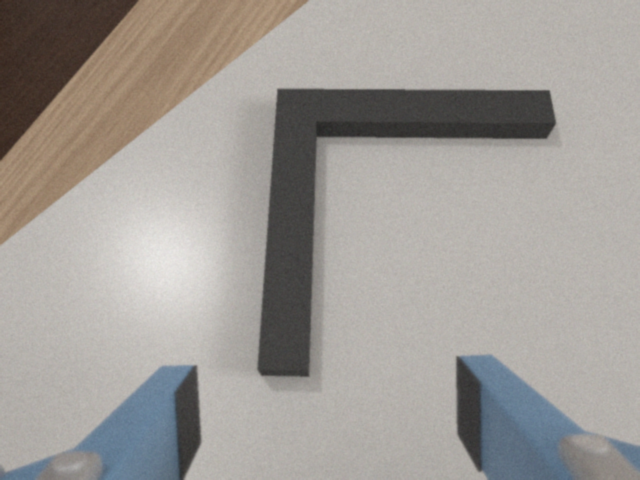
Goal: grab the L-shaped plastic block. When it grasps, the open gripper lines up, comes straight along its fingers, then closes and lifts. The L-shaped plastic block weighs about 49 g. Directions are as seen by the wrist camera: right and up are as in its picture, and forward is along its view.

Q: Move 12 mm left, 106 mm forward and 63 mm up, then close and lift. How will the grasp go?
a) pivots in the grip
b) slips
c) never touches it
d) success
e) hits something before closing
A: d

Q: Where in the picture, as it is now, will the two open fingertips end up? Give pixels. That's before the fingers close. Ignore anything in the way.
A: (226, 183) and (366, 178)

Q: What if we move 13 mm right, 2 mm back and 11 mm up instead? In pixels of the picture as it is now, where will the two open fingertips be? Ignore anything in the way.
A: (255, 358) and (516, 349)

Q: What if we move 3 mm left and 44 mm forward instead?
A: (220, 362) and (411, 355)

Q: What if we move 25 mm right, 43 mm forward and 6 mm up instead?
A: (311, 344) and (503, 337)

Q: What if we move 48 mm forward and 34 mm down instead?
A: (232, 465) and (418, 459)

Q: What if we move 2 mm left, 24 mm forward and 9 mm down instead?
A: (210, 411) and (425, 403)

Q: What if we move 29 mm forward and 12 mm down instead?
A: (221, 415) and (431, 408)
